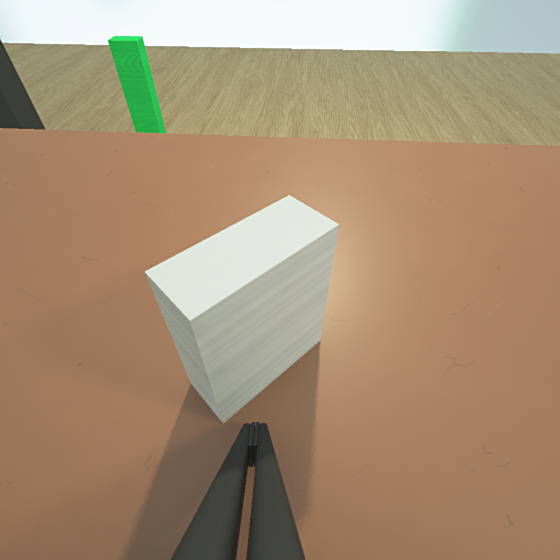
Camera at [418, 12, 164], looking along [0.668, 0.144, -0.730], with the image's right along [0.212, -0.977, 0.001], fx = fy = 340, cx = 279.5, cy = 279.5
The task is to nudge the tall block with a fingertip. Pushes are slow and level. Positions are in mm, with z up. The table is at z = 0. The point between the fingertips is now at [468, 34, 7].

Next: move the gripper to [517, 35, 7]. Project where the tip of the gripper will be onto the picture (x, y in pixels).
[277, 340]

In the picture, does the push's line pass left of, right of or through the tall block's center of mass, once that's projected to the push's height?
Right of it

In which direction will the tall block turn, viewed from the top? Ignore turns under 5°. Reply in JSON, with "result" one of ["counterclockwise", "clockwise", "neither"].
{"result": "counterclockwise"}
